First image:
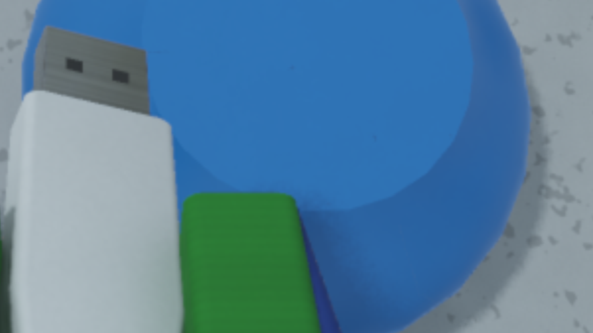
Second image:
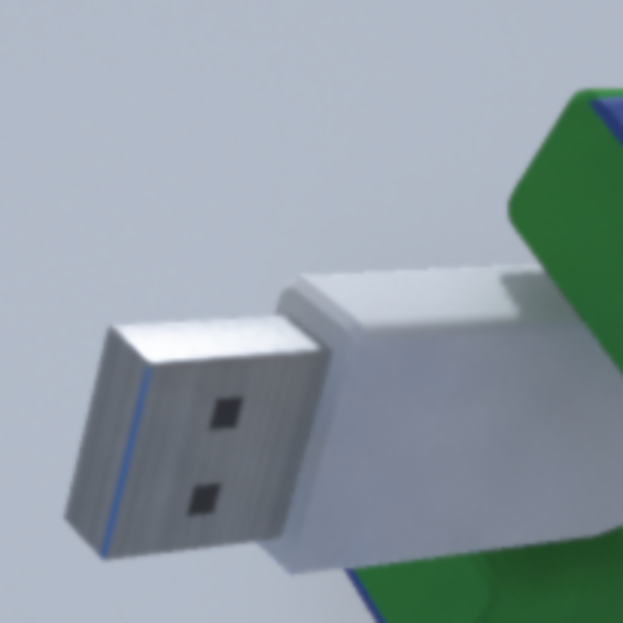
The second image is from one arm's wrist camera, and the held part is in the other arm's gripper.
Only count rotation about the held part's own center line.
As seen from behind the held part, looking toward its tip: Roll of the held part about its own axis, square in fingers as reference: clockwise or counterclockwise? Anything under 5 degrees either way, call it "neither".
clockwise
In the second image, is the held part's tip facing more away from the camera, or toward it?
toward
